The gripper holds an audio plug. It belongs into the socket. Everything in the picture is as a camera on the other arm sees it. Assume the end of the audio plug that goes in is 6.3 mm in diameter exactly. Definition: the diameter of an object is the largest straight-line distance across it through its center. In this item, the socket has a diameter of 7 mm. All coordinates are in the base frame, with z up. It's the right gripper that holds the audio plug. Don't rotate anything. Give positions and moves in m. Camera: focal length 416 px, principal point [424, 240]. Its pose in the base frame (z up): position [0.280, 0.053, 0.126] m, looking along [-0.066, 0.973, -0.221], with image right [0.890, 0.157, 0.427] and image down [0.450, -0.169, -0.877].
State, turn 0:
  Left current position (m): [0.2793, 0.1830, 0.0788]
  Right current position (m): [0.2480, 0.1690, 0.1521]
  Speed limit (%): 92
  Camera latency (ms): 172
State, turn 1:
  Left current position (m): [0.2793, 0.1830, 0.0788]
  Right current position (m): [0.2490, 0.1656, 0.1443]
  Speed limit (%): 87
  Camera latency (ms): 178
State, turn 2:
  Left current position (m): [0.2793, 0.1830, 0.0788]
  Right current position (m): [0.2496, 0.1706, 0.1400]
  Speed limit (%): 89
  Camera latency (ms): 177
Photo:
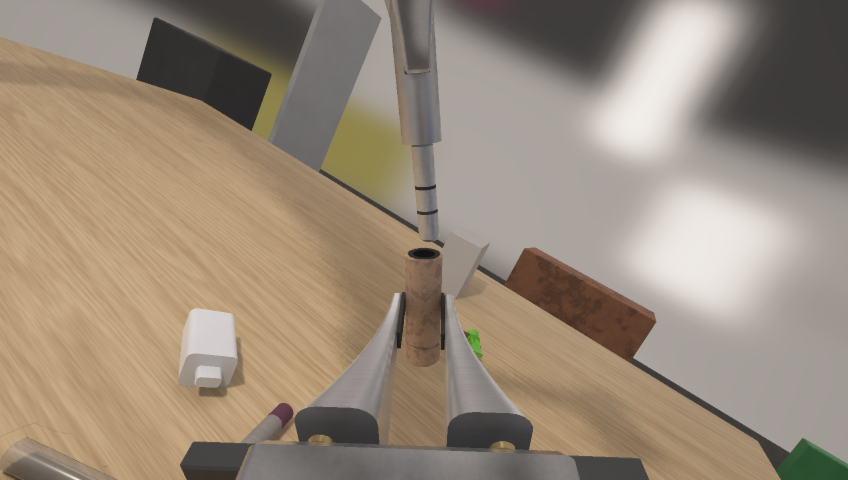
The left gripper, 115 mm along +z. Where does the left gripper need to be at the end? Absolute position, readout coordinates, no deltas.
[0.2793, 0.1830, 0.1938]

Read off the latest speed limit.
89%

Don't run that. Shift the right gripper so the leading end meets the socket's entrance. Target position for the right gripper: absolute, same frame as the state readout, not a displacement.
[0.2499, 0.1721, 0.1347]
